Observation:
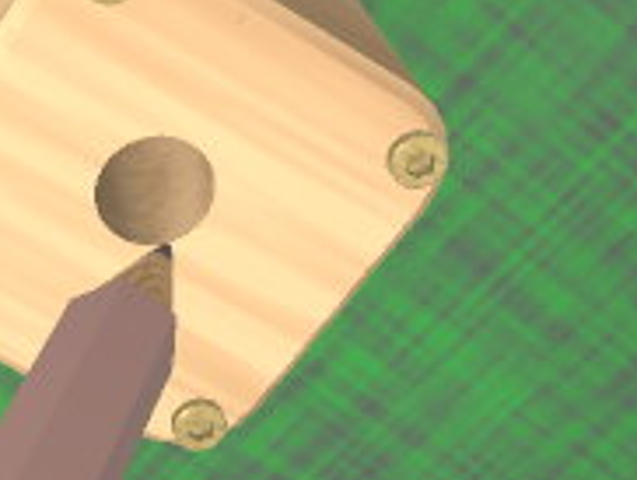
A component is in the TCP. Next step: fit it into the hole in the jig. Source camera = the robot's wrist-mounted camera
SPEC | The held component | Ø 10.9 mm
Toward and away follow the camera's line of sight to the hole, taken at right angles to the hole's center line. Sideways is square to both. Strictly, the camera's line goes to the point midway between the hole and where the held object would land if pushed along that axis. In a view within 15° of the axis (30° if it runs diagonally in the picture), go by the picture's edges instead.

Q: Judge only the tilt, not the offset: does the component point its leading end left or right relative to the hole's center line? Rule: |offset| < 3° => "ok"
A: right
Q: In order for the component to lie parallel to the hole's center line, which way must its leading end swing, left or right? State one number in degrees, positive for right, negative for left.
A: -20
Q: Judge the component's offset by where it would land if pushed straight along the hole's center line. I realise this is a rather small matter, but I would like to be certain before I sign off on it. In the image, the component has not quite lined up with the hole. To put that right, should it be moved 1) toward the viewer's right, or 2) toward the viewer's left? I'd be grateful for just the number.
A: 1
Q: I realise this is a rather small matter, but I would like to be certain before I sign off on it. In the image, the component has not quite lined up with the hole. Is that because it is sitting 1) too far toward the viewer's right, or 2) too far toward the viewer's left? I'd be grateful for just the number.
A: 2
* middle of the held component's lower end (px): [166, 247]
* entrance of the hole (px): [155, 191]
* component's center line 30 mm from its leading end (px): [85, 404]
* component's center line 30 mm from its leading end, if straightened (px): [224, 414]
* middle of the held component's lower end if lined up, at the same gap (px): [174, 247]
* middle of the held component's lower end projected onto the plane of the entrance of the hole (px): [147, 191]
